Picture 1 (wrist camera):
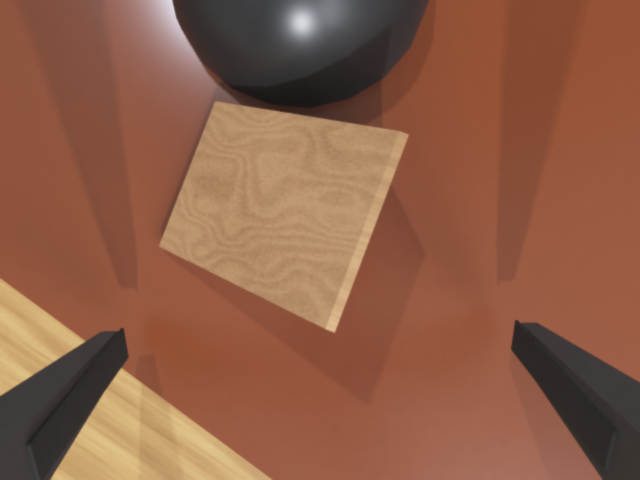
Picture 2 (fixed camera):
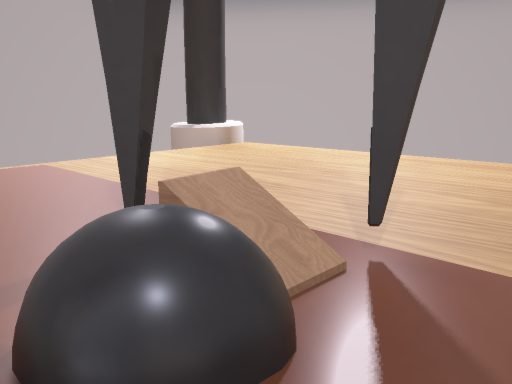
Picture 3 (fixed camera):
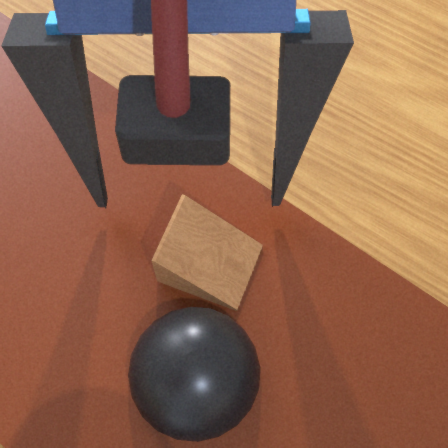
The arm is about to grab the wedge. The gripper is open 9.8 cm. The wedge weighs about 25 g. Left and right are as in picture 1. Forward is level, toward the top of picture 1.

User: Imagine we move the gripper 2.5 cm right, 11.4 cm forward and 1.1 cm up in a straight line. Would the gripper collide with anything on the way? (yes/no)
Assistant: yes
